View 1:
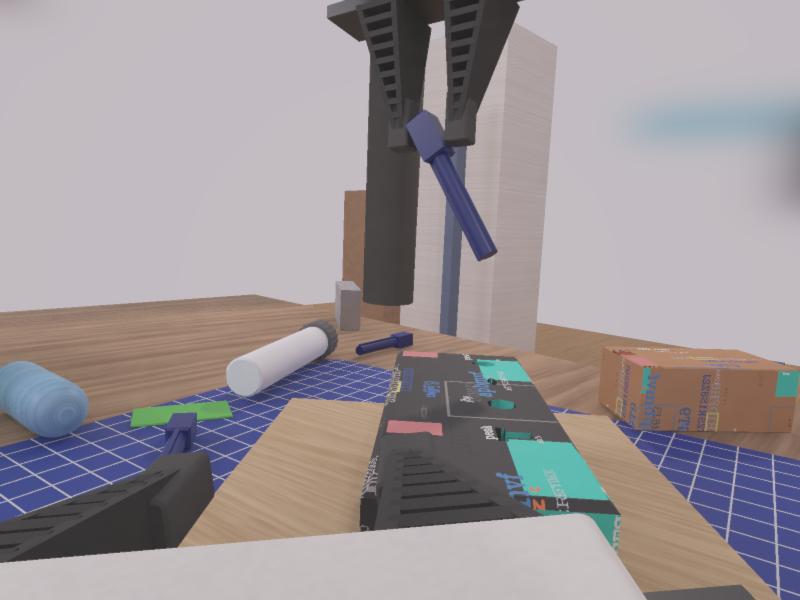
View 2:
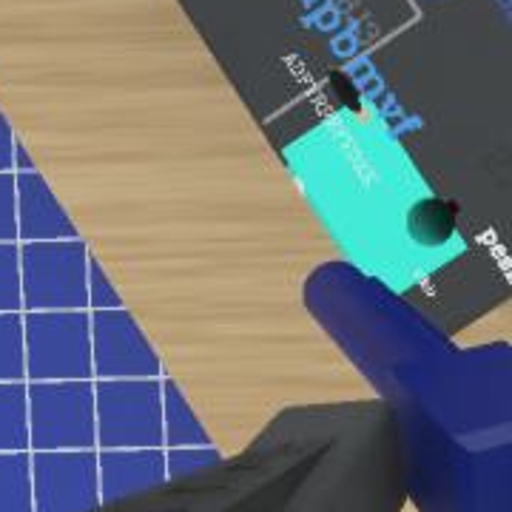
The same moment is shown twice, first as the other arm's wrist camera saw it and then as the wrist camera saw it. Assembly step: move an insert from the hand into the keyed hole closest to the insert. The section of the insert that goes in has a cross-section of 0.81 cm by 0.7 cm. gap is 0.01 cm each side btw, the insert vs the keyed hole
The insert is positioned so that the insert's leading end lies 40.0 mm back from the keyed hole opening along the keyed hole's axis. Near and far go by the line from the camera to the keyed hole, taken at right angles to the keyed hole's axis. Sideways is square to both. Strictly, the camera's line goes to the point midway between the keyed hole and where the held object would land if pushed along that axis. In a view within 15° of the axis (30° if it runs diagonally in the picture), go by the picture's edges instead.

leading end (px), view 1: (489, 255)
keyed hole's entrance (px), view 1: (485, 363)
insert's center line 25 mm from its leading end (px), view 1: (460, 197)
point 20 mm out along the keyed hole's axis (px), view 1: (488, 310)
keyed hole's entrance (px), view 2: (430, 222)
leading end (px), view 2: (334, 291)
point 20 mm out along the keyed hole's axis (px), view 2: (380, 245)
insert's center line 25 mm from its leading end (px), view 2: (392, 349)
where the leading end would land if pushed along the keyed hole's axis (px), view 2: (444, 234)
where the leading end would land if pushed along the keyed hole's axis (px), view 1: (482, 362)
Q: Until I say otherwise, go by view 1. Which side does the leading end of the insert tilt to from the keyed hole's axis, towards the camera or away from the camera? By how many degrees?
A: 20° towards
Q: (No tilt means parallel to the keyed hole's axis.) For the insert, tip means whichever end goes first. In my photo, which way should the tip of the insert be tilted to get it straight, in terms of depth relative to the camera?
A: Away from the camera
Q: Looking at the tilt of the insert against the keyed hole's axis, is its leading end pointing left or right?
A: right
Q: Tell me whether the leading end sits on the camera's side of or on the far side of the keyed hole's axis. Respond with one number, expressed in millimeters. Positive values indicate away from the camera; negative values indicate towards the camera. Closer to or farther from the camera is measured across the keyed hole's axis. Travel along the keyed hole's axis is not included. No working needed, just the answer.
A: 2.5
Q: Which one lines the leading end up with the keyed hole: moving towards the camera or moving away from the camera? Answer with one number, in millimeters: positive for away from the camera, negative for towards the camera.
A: -2.5
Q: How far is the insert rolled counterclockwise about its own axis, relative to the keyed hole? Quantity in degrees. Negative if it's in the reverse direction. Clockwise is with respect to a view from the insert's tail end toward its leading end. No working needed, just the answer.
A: -28
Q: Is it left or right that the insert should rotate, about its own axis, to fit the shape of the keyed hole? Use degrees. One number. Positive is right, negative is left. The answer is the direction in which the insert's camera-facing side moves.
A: 28
